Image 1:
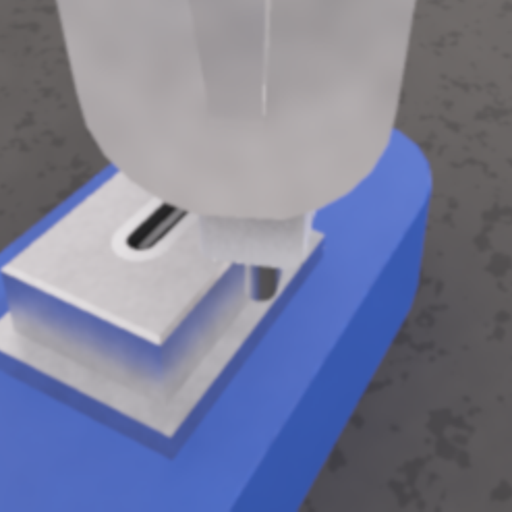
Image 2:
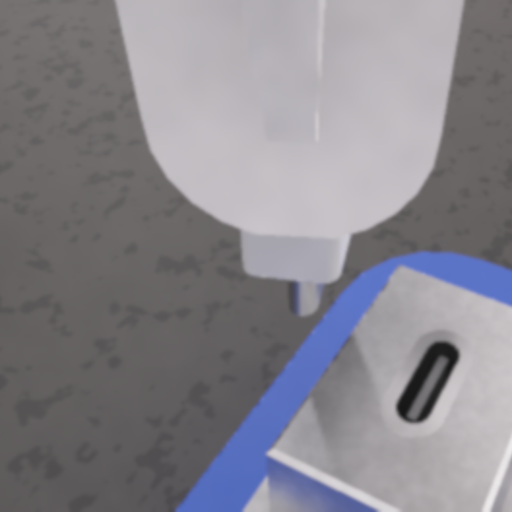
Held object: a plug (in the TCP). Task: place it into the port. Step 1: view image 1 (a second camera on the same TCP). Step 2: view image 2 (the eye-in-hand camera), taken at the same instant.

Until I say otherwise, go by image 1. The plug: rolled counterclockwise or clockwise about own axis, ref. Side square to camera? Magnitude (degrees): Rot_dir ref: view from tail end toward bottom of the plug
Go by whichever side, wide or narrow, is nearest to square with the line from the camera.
Clockwise, 11°

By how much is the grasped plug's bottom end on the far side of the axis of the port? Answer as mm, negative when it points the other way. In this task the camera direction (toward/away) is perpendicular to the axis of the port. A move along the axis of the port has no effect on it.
-9.6

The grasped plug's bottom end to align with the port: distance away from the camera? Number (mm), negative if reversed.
9.6

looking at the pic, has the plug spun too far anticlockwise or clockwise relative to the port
anticlockwise

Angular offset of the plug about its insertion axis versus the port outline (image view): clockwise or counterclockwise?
counterclockwise

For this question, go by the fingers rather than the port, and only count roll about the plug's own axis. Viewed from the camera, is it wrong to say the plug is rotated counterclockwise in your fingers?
Yes
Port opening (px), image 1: (163, 219)
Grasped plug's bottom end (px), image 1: (269, 265)
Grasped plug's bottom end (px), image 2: (311, 282)
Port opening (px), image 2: (429, 380)
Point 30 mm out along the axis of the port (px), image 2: (459, 61)
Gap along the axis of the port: 2.8 mm
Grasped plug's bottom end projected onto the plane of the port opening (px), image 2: (311, 304)
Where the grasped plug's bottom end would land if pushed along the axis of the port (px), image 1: (268, 289)
